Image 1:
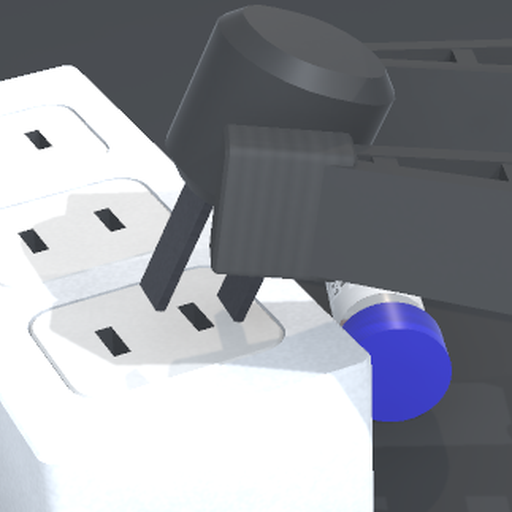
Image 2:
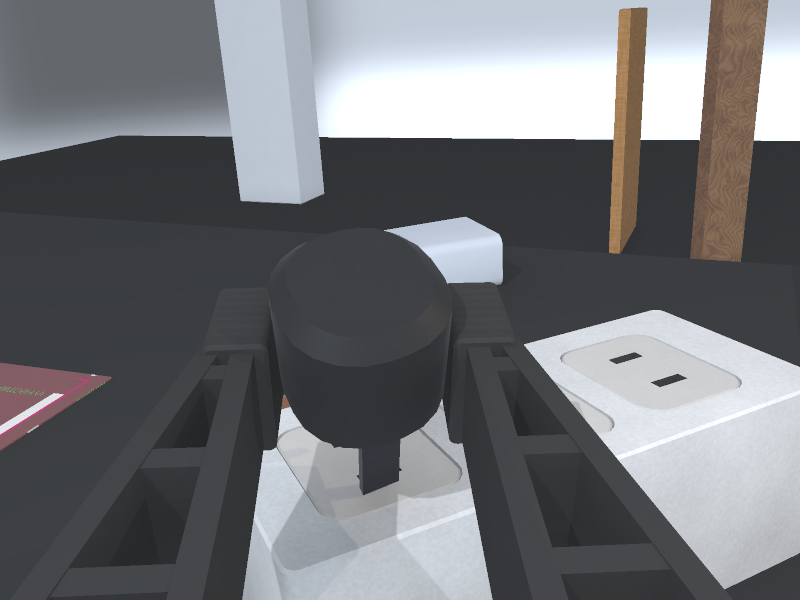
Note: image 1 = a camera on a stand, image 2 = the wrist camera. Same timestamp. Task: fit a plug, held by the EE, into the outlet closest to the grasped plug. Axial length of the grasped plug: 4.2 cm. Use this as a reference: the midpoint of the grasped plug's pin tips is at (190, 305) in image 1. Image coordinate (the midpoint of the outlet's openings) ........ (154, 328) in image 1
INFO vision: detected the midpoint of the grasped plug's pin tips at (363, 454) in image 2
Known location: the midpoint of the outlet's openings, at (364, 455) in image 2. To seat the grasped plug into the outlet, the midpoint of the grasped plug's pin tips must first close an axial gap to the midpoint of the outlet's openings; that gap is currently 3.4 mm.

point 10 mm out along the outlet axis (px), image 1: (148, 267)
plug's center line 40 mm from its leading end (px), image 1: (309, 52)
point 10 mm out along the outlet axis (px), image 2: (360, 405)
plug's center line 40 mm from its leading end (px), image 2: (359, 287)
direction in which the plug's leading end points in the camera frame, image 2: [-0.02, 0.69, 0.72]
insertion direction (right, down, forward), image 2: [0.06, 0.94, 0.35]
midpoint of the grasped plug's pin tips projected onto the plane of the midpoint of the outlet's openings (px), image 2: (365, 472)
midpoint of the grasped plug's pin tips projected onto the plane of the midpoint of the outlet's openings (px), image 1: (191, 325)
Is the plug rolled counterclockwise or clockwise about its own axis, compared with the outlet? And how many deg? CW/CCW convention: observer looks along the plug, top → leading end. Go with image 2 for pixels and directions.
clockwise, 1.4°
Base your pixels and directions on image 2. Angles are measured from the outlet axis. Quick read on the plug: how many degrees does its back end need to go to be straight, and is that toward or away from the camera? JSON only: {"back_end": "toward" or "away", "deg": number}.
{"back_end": "away", "deg": 26.4}
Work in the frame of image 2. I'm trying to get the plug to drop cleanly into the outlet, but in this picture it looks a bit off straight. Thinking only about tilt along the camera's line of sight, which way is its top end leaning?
Toward the camera
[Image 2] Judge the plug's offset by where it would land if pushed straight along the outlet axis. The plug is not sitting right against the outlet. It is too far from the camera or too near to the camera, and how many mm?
Too near to the camera, by 5.2 mm.
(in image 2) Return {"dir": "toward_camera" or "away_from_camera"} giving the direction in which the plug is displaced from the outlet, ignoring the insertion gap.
{"dir": "toward_camera"}
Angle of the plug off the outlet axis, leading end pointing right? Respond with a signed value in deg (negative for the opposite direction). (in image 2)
-1.8
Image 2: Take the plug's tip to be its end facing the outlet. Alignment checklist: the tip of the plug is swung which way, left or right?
left
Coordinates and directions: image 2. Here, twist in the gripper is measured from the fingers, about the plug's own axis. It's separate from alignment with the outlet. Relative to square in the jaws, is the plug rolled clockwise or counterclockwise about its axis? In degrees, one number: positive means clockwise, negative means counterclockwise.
-22.0
